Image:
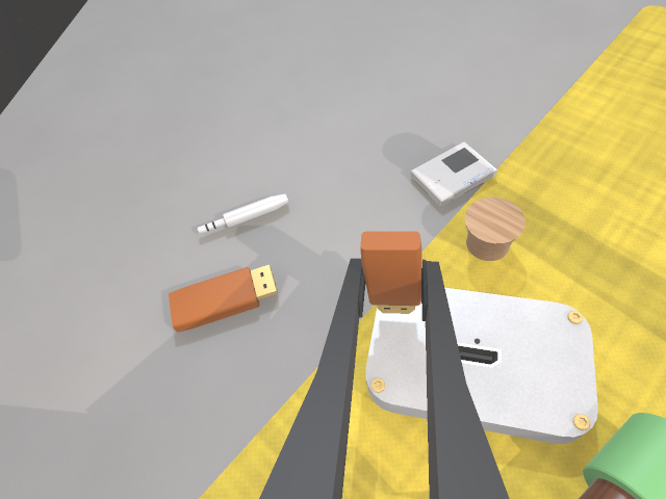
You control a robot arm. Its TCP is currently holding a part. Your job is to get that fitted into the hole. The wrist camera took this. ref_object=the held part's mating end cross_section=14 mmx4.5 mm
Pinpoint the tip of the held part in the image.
(396, 308)
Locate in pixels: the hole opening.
(476, 355)
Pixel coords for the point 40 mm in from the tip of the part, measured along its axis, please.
(391, 250)
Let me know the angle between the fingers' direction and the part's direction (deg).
74°
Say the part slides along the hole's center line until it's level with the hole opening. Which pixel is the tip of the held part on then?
(396, 314)
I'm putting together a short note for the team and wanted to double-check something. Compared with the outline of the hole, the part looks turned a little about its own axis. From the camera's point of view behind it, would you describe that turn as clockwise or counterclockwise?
Counterclockwise
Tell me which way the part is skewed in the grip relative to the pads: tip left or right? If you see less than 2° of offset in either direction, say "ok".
right
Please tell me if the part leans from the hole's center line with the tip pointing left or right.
right
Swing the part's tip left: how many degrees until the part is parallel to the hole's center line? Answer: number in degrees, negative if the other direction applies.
2
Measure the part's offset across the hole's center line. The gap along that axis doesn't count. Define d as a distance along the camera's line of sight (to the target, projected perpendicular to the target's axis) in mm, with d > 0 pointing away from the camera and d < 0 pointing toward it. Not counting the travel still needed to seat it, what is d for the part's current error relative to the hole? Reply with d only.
9.6
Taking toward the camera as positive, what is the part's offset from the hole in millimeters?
-9.6 mm
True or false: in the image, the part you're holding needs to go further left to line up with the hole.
False
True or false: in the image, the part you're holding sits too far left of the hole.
True
